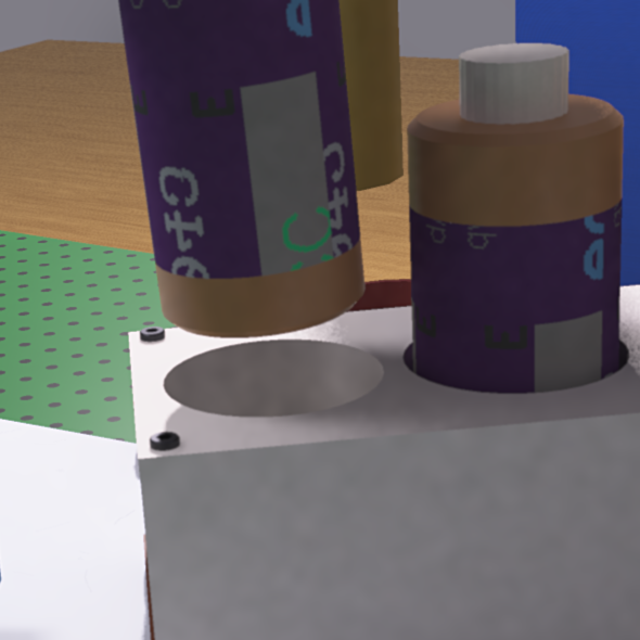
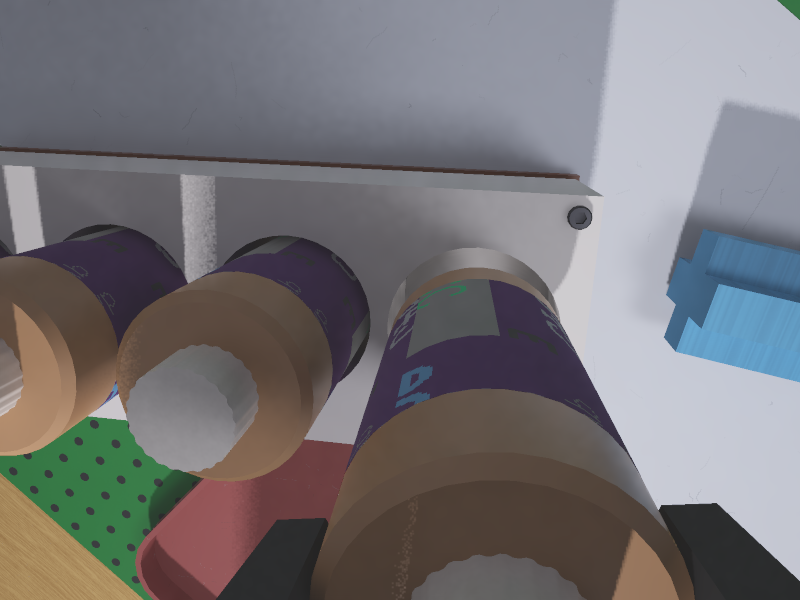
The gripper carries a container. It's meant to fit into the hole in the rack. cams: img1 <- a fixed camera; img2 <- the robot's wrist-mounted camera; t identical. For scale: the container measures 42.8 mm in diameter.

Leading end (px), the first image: (263, 306)
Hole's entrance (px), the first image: (272, 375)
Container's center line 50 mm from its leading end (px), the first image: (236, 70)
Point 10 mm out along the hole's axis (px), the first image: (269, 331)
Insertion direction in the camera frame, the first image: [0.09, 0.93, 0.37]
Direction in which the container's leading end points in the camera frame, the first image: [0.14, 0.92, 0.36]
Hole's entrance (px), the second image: (472, 332)
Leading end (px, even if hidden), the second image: (475, 349)
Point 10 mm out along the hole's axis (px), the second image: (471, 345)
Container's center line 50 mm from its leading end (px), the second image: (483, 453)
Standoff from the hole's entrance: 16.1 mm
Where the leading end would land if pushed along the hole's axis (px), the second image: (476, 329)
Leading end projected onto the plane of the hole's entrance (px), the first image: (268, 378)
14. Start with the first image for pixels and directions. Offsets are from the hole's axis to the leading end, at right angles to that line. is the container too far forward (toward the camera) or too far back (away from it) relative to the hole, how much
too far forward, 1.2 mm
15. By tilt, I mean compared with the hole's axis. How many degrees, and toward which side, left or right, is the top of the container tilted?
3 degrees, left
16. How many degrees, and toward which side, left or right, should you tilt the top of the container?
3 degrees, right
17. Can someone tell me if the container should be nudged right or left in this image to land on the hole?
It should be nudged right.
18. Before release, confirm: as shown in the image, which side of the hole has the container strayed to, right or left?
Left
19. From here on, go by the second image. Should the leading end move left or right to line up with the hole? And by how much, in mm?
Left, 1.0 mm
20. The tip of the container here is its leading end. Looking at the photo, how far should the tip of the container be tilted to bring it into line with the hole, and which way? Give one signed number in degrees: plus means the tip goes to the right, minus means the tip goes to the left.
3°
